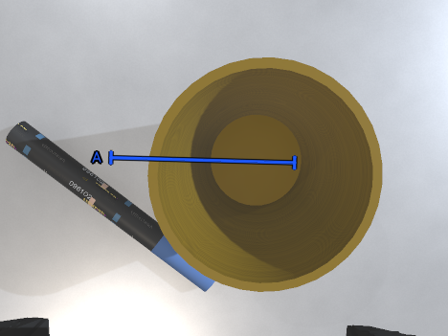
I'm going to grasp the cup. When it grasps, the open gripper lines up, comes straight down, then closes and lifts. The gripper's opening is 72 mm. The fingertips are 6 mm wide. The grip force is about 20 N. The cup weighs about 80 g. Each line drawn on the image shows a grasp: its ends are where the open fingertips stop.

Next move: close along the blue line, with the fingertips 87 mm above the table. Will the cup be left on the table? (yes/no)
no
